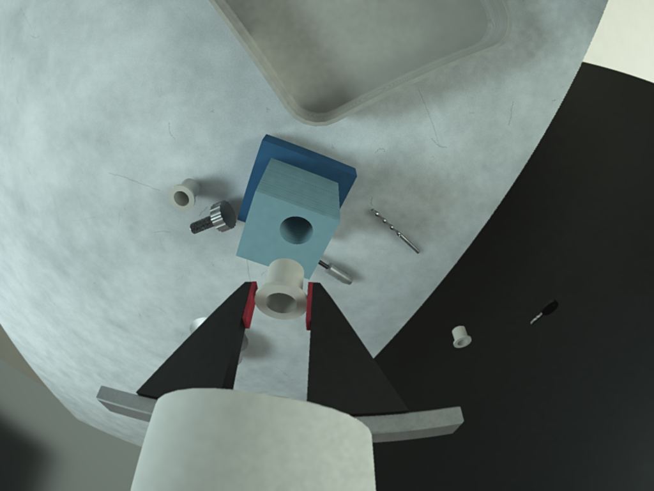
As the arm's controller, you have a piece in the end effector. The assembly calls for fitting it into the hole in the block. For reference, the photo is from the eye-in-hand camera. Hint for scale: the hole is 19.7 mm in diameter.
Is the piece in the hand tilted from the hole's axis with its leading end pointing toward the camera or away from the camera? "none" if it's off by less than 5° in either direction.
none
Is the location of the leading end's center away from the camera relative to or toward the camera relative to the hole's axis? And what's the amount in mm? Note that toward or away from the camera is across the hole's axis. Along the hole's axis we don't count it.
toward, 4.0 mm
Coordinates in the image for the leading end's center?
(286, 271)
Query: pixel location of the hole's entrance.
(296, 230)
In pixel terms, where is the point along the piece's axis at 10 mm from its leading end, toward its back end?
(283, 287)
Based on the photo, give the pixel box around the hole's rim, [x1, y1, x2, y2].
[279, 216, 313, 244]
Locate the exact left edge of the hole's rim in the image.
(279, 228)
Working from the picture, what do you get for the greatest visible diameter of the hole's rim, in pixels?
34 px
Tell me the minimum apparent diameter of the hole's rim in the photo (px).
28 px
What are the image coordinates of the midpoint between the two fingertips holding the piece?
(282, 286)
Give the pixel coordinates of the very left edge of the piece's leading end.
(268, 268)
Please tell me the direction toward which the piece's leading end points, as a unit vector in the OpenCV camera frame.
[0.02, -0.63, 0.77]
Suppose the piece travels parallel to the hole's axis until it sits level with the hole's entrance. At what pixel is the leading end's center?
(294, 224)
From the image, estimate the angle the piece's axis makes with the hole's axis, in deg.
2.4°
